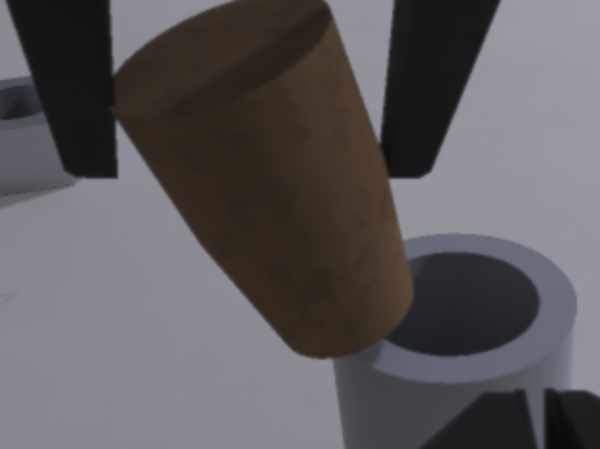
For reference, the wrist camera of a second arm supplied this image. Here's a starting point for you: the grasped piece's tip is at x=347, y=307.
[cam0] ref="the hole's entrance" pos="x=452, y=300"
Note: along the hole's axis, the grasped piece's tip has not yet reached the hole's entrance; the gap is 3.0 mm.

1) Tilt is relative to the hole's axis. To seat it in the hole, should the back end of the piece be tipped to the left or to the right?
right
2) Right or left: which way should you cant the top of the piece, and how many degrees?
Right, 15 degrees
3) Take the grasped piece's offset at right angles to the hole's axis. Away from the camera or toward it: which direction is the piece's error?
Toward the camera.
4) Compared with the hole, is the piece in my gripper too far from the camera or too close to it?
It's too close to the camera.
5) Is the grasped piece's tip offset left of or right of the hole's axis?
Left
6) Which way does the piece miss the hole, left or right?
left
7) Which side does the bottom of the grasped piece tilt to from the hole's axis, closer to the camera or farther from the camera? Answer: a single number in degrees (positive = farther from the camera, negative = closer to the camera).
4
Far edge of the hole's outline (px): x=445, y=252
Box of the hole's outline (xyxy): [364, 252, 539, 356]
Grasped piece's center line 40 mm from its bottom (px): x=229, y=74
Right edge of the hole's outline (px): x=538, y=294
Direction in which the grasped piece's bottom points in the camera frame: [0.27, 0.70, 0.66]
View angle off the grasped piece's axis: 52°
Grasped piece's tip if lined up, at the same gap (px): x=451, y=284
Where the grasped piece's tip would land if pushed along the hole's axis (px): x=348, y=323
